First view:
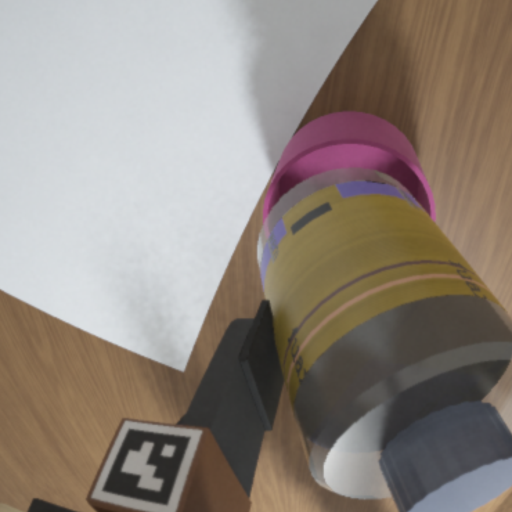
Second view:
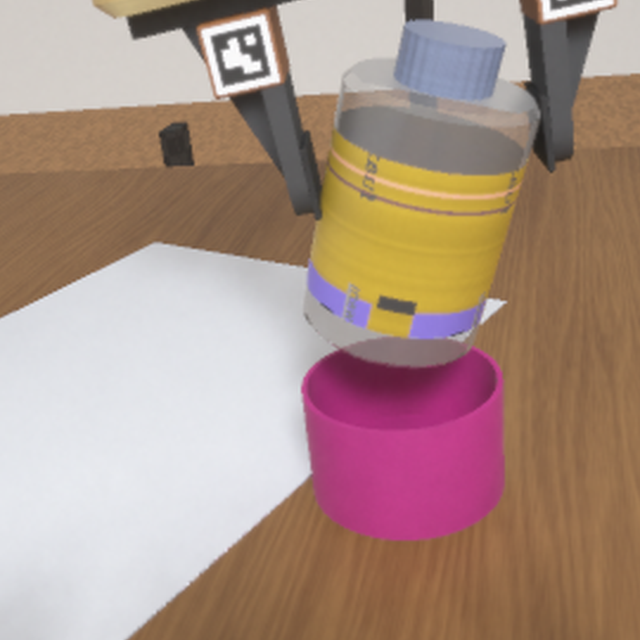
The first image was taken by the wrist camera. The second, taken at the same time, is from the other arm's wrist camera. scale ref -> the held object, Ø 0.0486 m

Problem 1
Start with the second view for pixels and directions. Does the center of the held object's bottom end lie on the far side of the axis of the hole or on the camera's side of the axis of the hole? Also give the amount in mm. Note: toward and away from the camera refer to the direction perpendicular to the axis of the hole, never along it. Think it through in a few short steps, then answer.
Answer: The second view: leading end at (387, 323), hole at (400, 379)
The first view: leading end at (340, 242), hole at (349, 222)
Let g be the gap along the axis, d the offset away from the second view's camera, and s the offset to the right in the second view
s ≈ -2.6 mm
In the second view it looks 15.8 mm out along the axis: 0.87 g + 0.49 d = 15.8
In the first view it looks 5.7 mm out along the axis: 0.48 g - 0.88 d - 0.02 s = 5.7
Solving: g = 16.7 mm, d = 2.7 mm
Answer: 2.7 mm to the far side

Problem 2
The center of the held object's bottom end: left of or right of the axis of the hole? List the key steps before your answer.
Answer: Leading end at (387, 323), hole at (400, 379)
Gap along the axis ≈ 16.6 mm
Pushed straight in, it lands at (390, 375)
Its miss has a component of 9.3 px left
Scale that way ≈ 3.53 px/mm
Offset = 9.3 / 3.53 = 2.6 mm
Answer: Left

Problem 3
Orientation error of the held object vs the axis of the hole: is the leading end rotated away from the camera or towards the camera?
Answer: Away
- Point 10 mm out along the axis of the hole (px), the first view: (349, 238)
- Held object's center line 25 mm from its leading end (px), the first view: (367, 297)
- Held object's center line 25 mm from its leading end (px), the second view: (406, 242)
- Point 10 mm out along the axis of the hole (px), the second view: (398, 348)
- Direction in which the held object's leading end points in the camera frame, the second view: [-0.14, 0.85, 0.51]
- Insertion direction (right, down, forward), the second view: [0.12, 0.89, 0.44]
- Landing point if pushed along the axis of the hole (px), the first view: (340, 215)
